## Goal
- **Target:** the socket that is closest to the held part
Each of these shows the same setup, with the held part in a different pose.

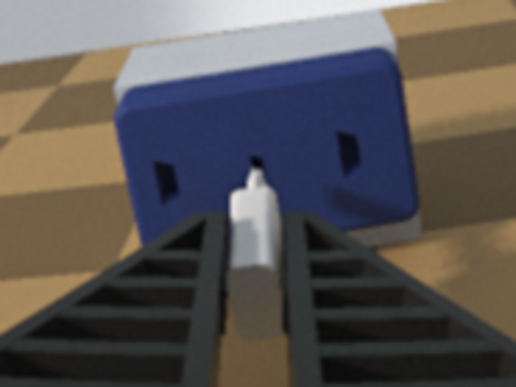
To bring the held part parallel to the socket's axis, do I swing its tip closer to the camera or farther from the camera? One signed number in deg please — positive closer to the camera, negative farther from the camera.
0
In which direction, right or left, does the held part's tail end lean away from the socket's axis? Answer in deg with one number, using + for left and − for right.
0
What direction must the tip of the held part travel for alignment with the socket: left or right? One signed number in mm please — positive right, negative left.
0.0
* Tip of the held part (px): (258, 179)
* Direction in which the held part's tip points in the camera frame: [0.00, -0.18, 0.98]

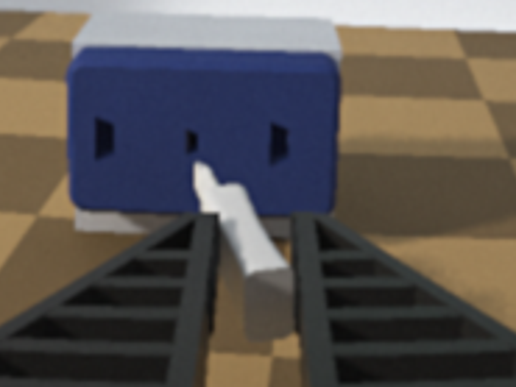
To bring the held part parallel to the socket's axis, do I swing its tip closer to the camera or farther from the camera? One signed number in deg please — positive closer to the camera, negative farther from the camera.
0
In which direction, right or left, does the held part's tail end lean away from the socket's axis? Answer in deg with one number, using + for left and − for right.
-15
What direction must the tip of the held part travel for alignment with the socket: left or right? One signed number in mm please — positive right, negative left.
-2.3
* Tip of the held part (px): (199, 173)
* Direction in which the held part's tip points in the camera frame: [-0.25, -0.22, 0.94]
